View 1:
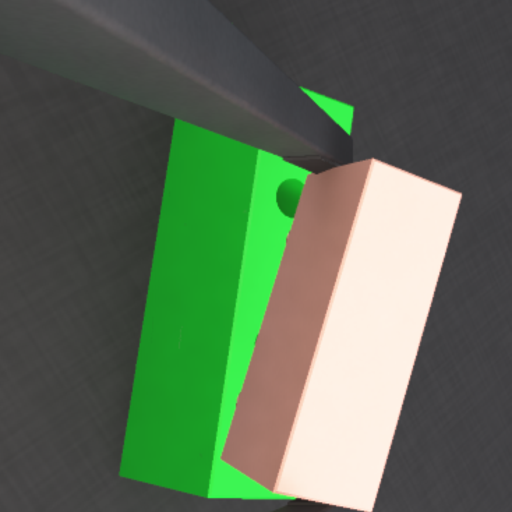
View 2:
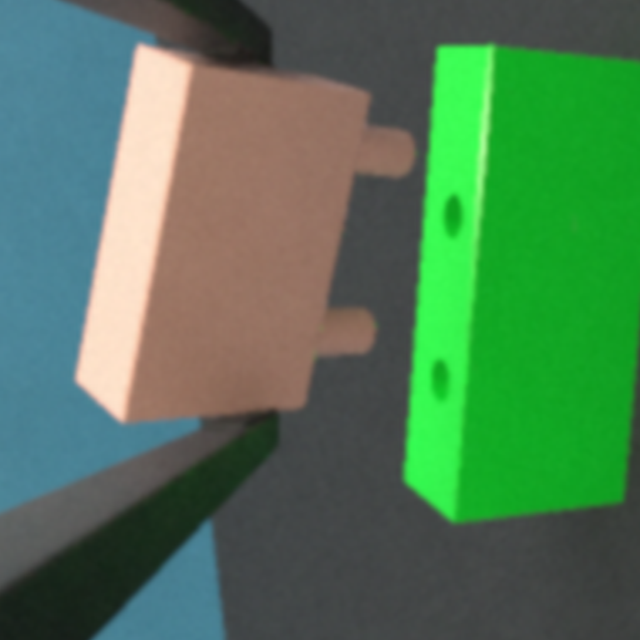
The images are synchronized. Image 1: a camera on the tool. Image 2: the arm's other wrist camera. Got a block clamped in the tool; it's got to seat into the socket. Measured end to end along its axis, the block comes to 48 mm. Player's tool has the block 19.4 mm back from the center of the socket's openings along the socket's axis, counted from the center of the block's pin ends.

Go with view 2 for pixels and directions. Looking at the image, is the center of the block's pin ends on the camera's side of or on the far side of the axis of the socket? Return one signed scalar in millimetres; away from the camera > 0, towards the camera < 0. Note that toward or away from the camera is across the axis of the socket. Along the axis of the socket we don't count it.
-14
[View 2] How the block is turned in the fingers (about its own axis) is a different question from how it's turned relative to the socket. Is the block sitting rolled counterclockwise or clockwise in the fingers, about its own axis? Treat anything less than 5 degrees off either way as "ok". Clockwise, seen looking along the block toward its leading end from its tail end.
clockwise
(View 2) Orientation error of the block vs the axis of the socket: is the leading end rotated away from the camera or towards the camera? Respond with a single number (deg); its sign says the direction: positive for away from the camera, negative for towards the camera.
+17
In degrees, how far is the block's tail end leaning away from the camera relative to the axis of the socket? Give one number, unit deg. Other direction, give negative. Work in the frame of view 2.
-17
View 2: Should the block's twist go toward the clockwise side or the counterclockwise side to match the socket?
counterclockwise
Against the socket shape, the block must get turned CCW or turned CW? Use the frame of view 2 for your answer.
CCW
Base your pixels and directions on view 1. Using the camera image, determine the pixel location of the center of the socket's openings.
(283, 271)
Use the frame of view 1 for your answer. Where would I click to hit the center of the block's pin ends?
(280, 322)
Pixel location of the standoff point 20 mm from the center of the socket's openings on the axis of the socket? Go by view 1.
(338, 269)
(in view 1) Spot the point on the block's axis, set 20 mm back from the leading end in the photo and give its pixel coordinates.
(314, 327)
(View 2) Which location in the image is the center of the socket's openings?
(446, 299)
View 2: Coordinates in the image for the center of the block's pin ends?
(382, 243)
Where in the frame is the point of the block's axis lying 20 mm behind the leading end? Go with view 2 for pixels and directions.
(288, 238)
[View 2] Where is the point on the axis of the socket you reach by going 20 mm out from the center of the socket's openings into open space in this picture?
(351, 300)
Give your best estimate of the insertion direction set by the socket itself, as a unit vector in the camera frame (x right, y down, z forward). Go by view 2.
[0.88, 0.03, 0.47]
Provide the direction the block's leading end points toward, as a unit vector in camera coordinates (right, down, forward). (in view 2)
[0.71, 0.07, 0.70]
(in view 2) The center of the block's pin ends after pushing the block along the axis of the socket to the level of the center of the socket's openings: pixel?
(478, 244)
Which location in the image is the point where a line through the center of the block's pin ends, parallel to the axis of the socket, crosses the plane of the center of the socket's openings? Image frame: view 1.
(228, 320)
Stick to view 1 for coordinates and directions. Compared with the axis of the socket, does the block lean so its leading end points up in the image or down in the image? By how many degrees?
1 degree up
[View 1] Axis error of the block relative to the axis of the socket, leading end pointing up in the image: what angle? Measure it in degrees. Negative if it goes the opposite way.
+1
